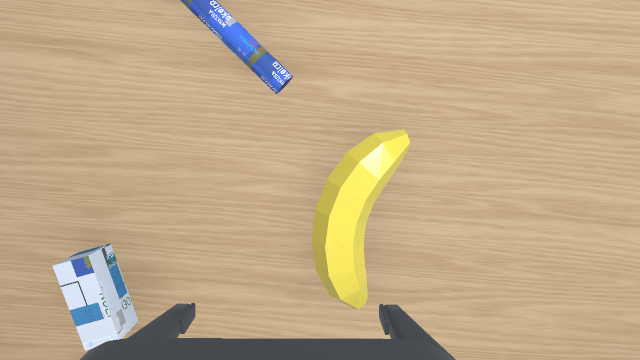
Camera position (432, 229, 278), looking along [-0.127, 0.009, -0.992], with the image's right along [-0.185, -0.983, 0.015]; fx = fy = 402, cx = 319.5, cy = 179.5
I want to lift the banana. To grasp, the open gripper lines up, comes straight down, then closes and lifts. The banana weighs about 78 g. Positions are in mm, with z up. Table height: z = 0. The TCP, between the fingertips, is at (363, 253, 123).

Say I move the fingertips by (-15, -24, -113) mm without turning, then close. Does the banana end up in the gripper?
Yes.
